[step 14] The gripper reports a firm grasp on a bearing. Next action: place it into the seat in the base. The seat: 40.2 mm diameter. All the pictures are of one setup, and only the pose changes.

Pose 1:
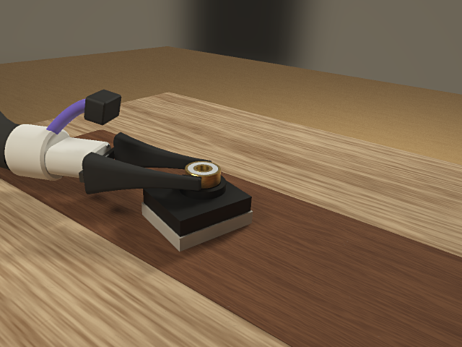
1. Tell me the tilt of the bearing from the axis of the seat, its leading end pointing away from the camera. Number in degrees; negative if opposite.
0

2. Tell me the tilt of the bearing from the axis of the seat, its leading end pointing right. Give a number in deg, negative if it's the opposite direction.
0

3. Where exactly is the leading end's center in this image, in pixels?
(202, 180)

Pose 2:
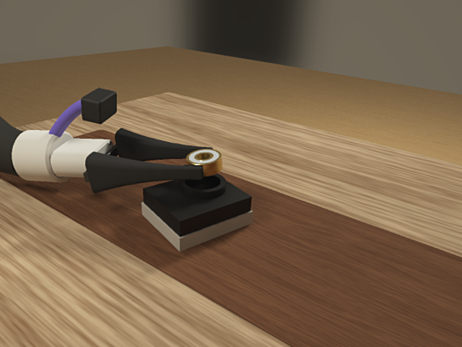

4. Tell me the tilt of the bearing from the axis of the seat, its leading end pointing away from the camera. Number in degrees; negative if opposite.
3

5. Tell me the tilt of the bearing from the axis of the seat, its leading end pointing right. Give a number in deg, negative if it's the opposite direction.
7

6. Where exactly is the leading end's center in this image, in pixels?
(205, 168)

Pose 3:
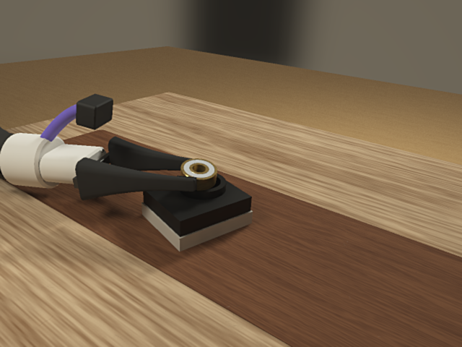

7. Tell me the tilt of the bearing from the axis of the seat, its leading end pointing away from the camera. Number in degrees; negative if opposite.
10

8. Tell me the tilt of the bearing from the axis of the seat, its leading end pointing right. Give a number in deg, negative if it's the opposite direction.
-4

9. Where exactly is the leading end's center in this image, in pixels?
(198, 179)

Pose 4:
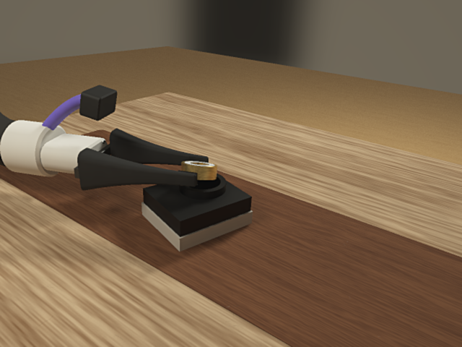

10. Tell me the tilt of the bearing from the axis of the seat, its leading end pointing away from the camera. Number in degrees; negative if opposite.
-17

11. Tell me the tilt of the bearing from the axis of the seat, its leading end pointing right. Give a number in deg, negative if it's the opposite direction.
-4

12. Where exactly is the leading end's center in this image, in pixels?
(198, 176)
